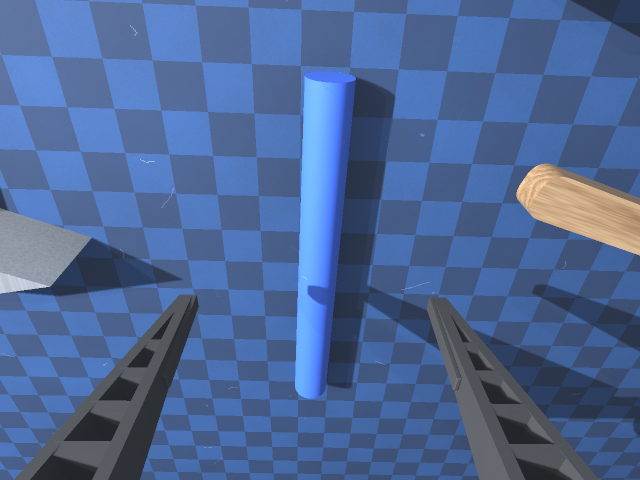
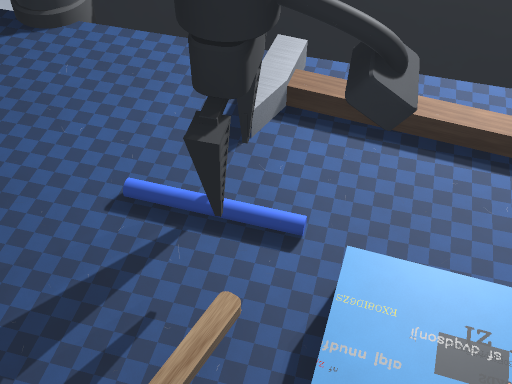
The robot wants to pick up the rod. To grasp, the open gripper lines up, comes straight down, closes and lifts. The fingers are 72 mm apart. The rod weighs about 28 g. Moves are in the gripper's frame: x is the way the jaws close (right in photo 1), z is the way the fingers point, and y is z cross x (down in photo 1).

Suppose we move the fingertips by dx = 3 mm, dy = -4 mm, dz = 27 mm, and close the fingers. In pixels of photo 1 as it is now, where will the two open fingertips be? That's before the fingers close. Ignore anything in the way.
(224, 240) and (422, 243)

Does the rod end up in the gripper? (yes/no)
no
